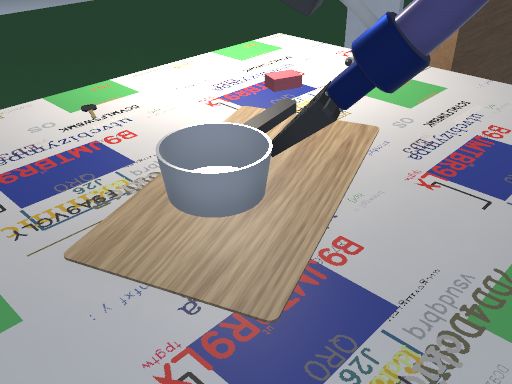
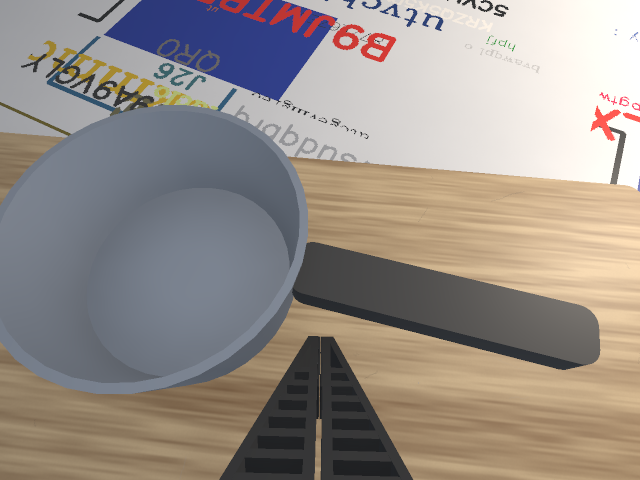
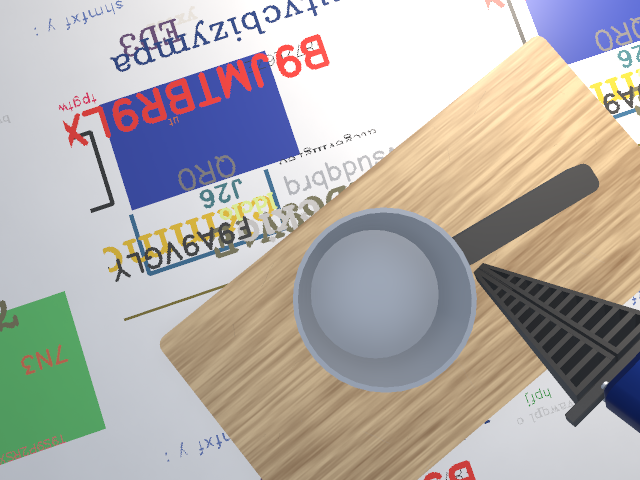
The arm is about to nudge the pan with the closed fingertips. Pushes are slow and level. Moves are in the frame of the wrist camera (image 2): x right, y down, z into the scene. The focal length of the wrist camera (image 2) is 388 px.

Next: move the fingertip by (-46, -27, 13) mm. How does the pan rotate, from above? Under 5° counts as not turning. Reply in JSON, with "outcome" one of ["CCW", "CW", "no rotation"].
{"outcome": "no rotation"}

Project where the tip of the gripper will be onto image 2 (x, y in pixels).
(220, 283)
